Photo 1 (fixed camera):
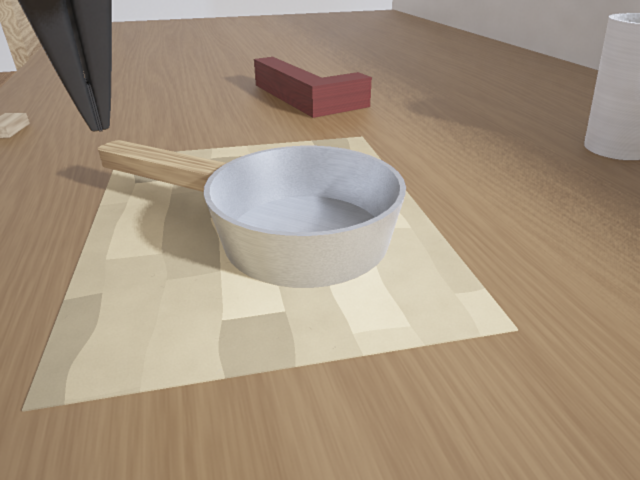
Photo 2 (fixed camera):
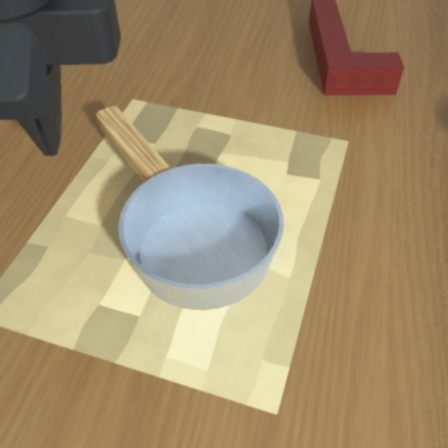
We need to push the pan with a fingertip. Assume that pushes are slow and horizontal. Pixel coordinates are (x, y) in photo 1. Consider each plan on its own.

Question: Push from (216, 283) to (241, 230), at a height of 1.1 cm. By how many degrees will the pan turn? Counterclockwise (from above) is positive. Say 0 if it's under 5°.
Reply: -22

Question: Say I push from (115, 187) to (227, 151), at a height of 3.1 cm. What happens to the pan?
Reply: It slides, and turns clockwise by about 30° (seen from above).

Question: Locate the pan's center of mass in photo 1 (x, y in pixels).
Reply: (293, 214)

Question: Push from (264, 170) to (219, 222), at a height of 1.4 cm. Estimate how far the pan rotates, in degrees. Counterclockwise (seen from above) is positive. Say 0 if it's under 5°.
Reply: 37

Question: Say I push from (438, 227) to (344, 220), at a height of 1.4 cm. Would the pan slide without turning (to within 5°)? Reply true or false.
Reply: true

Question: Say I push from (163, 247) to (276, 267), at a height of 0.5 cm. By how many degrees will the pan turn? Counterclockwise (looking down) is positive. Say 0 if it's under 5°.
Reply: 38
